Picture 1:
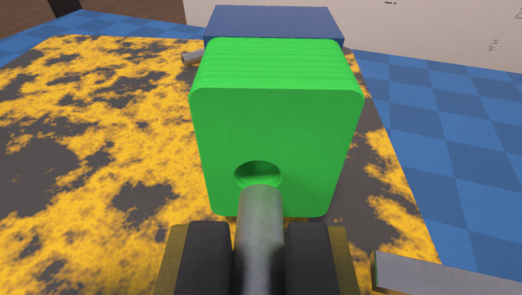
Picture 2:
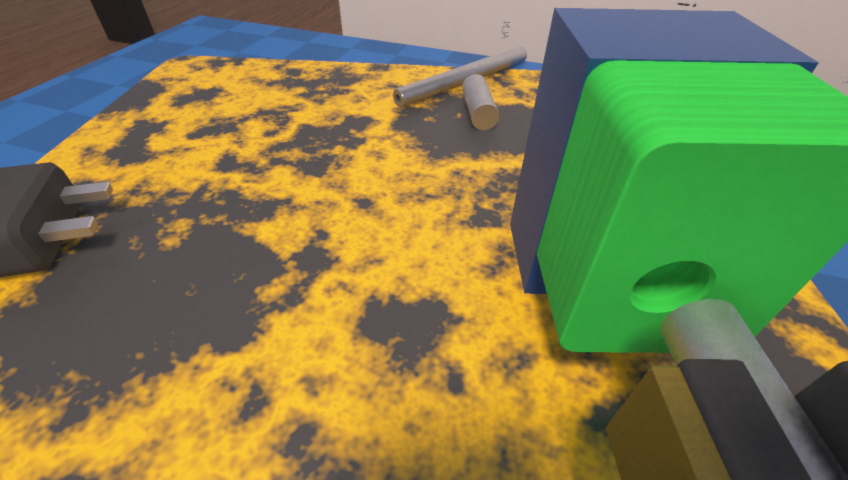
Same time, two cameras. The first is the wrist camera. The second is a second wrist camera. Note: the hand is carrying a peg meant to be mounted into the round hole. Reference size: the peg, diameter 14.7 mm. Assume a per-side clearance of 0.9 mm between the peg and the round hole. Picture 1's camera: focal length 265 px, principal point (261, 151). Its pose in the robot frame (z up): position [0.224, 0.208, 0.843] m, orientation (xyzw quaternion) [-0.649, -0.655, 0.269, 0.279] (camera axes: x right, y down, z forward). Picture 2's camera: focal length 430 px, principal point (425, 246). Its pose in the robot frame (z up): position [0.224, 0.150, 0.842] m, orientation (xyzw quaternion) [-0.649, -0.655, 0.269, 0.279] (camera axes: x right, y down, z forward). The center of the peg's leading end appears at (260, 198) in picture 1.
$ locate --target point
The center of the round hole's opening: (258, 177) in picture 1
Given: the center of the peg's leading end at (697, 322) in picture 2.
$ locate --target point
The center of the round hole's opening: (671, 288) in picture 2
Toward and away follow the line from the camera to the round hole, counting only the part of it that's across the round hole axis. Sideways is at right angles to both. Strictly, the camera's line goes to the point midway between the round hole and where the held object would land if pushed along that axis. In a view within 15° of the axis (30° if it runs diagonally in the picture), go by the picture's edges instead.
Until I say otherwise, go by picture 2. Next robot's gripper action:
Tilt the peg's rear end 3° away from the viewer, pivoting on its tip. Move the peg 1 mm to the left. Then slide it straight in.
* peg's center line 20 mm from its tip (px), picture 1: (258, 253)
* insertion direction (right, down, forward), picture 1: [0.00, -0.70, 0.72]
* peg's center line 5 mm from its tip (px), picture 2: (708, 342)
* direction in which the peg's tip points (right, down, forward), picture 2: [0.03, -0.66, 0.75]
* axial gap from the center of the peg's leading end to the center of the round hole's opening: 10 mm
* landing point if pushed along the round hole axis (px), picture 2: (677, 286)
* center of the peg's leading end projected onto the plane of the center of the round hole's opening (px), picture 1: (260, 175)
